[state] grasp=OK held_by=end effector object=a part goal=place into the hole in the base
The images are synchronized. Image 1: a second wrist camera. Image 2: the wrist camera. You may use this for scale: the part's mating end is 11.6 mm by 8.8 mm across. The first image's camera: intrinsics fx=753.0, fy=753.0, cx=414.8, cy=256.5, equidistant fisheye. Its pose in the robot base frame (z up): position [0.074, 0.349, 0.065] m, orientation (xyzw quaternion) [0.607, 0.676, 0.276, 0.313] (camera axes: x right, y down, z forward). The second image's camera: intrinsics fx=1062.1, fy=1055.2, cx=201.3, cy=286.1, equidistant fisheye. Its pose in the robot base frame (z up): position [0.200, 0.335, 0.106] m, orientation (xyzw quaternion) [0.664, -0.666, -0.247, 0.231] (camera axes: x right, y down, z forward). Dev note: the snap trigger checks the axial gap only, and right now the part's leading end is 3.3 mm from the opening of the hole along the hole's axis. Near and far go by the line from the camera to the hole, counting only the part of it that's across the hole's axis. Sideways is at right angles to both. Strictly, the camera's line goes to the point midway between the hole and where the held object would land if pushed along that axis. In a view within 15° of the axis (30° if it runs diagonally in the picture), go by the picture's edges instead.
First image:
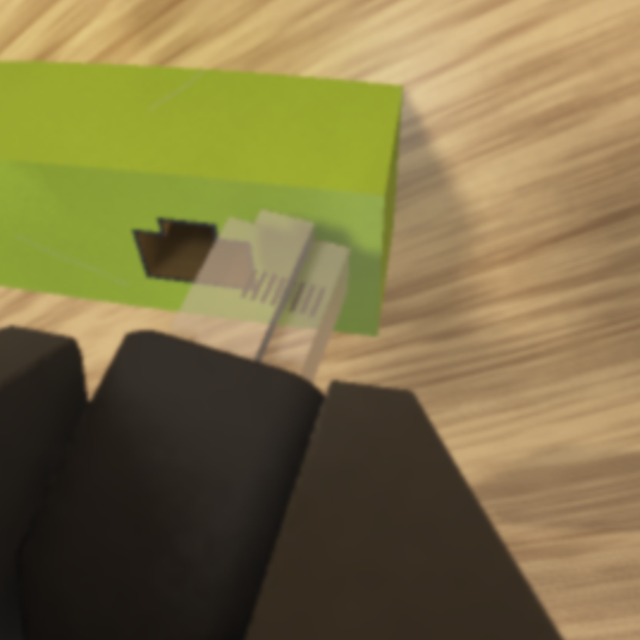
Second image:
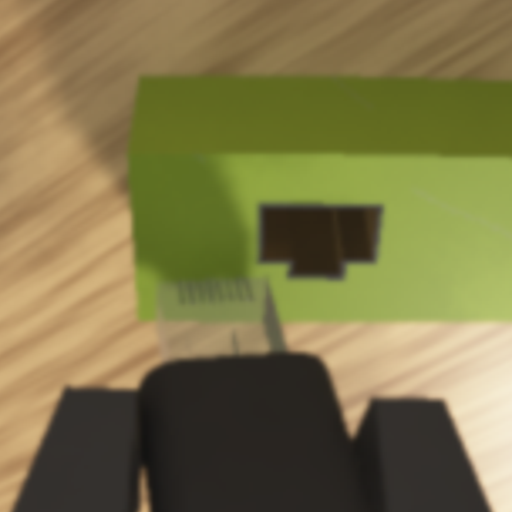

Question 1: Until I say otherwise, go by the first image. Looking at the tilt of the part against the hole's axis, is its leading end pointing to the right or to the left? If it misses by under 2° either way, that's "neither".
right
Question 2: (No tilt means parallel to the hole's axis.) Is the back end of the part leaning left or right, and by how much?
Left, 8°
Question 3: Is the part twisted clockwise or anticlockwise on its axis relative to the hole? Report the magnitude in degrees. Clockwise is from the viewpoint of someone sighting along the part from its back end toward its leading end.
2° clockwise
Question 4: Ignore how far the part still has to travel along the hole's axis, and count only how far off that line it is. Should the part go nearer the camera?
No
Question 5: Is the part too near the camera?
Yes
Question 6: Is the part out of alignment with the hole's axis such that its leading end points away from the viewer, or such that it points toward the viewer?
toward
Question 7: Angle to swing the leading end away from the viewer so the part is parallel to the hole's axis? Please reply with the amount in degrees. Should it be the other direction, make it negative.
+4
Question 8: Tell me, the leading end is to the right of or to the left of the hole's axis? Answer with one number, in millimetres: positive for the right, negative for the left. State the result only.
+8.8
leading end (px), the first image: [290, 253]
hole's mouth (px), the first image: [195, 260]
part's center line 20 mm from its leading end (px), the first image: [207, 439]
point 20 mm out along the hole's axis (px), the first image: [140, 427]
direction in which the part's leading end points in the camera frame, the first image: [0.24, -0.74, 0.63]
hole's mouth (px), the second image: [319, 234]
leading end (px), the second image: [210, 302]
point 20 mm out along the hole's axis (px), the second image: [333, 365]
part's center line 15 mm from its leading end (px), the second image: [232, 400]
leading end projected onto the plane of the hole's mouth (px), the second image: [211, 283]
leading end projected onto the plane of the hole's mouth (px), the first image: [296, 228]
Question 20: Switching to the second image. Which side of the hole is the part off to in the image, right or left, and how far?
Left, 11.8 mm
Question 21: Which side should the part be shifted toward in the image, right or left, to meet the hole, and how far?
Right, 11.8 mm
